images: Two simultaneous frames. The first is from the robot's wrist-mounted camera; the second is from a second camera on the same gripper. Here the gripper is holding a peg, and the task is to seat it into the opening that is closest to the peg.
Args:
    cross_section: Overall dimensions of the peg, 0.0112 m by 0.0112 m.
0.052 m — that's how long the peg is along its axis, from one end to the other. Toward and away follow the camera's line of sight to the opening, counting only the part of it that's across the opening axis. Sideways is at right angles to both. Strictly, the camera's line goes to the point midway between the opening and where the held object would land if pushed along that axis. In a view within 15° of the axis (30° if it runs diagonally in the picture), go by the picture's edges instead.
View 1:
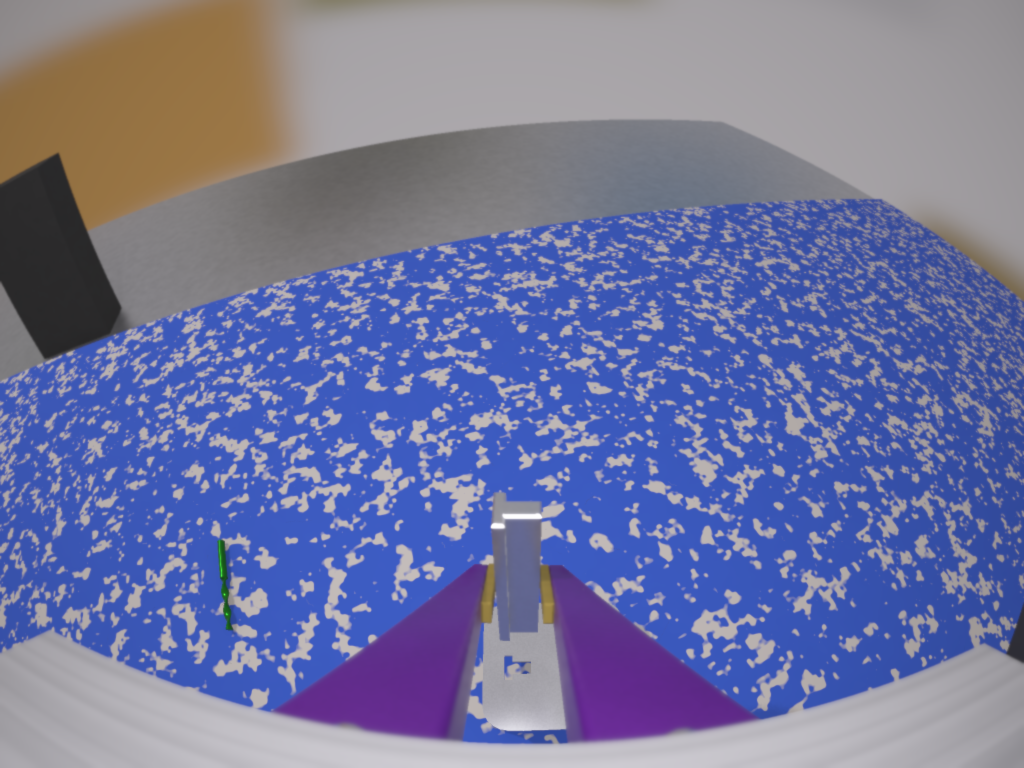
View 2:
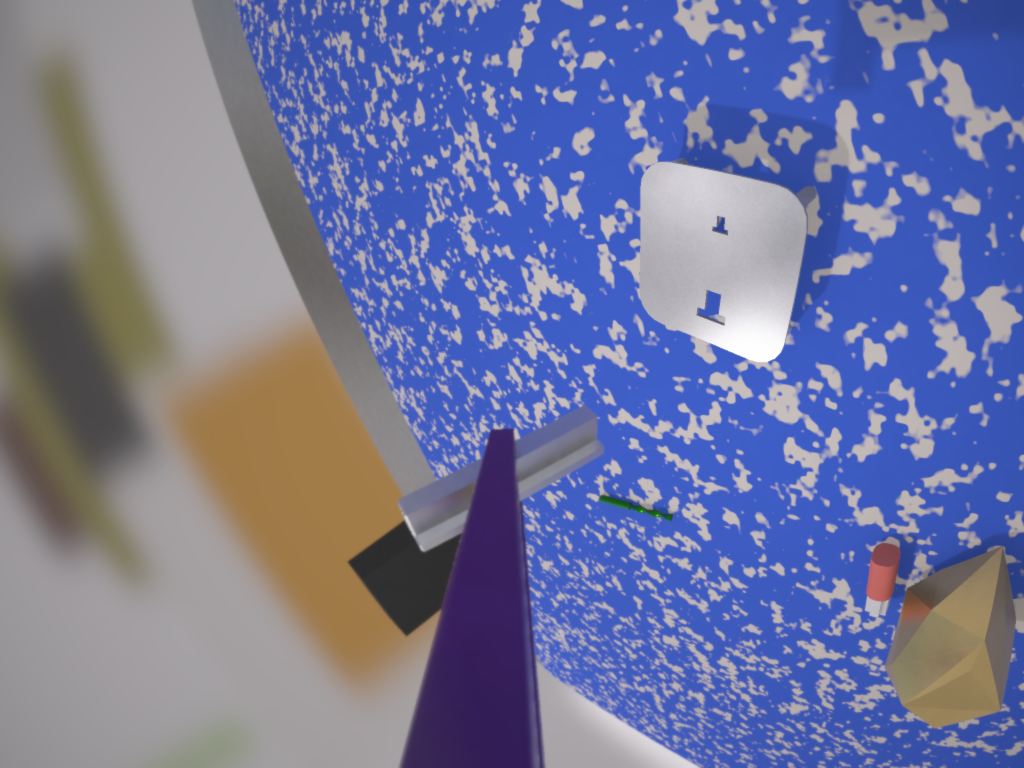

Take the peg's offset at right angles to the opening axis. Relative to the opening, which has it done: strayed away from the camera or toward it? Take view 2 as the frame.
toward

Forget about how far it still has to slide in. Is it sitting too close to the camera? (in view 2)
Yes

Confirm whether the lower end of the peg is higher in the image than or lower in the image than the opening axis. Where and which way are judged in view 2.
Lower

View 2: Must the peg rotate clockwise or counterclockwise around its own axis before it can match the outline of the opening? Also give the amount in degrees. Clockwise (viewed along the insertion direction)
Counterclockwise, 1°

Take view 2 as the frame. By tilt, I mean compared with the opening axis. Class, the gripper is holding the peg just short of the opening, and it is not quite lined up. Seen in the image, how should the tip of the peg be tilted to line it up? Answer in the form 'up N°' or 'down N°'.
up 11°

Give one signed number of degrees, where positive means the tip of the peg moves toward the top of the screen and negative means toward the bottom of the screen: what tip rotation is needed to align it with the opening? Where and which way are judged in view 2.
11

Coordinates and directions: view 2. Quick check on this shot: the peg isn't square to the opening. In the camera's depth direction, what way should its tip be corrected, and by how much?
Away from the camera, 8°
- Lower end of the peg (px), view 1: (519, 626)
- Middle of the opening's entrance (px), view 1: (517, 667)
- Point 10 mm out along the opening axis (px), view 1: (517, 662)
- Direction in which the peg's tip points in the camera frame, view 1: [0.02, 0.86, 0.51]
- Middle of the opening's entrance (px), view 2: (712, 306)
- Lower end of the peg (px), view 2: (592, 425)
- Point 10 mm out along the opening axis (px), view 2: (699, 317)
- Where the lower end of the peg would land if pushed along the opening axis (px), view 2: (720, 309)
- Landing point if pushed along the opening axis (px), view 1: (517, 675)

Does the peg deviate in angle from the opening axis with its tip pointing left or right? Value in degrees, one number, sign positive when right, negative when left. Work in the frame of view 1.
1
